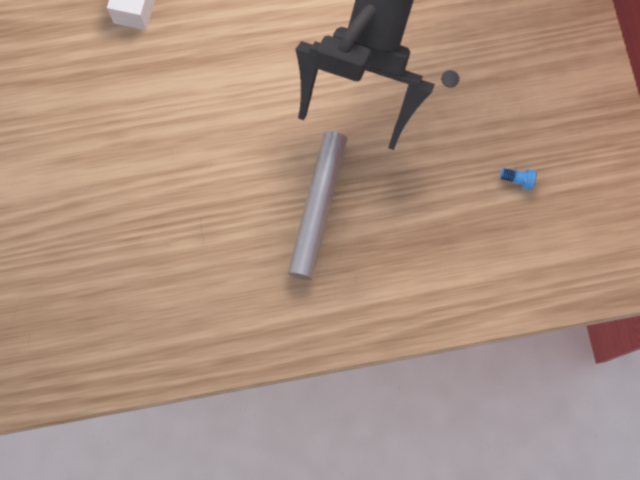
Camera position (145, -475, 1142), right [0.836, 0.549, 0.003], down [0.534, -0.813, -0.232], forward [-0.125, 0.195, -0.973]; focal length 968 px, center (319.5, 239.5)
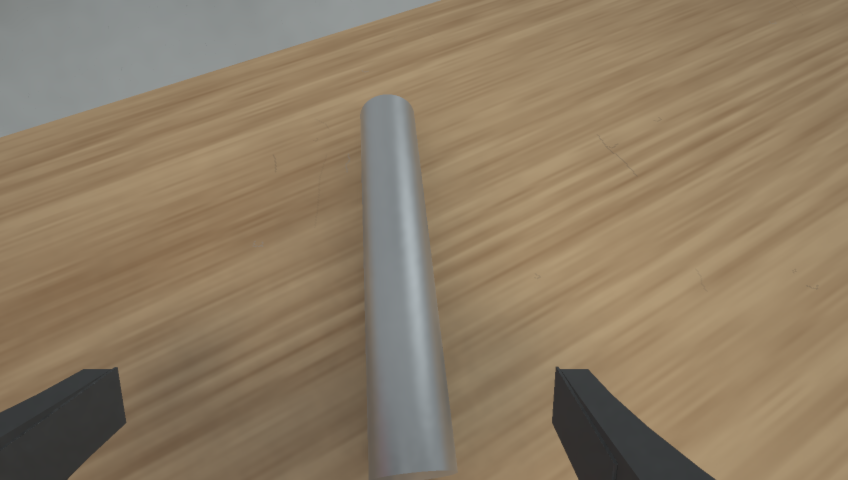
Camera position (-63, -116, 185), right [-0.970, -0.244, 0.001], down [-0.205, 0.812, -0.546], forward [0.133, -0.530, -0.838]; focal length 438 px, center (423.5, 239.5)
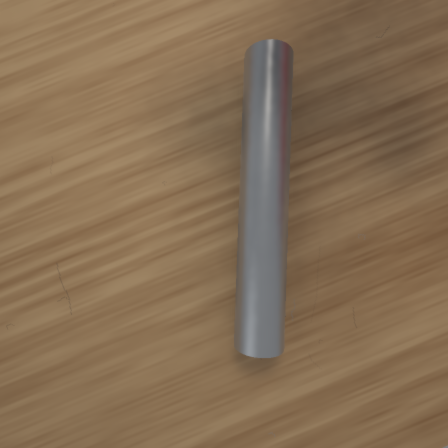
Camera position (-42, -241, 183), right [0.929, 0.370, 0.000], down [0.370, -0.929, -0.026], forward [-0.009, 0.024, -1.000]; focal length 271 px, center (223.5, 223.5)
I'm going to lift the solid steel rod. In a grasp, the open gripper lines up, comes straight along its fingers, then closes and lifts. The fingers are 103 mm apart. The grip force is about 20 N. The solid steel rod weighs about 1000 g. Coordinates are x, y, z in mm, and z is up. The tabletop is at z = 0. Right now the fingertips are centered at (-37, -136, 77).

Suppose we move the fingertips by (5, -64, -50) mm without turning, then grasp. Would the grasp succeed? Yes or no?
No
